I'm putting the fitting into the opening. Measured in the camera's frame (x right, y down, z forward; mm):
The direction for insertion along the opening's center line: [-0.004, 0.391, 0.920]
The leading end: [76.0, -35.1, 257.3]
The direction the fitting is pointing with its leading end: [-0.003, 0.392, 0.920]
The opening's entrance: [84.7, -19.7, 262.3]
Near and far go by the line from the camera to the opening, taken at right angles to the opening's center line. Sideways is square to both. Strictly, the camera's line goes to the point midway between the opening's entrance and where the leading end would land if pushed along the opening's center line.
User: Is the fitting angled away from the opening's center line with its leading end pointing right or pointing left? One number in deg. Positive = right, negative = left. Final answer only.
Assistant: 0
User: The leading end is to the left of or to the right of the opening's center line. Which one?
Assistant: Left
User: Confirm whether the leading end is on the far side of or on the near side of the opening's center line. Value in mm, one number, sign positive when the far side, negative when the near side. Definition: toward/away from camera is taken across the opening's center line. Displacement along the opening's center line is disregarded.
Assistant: 5.6
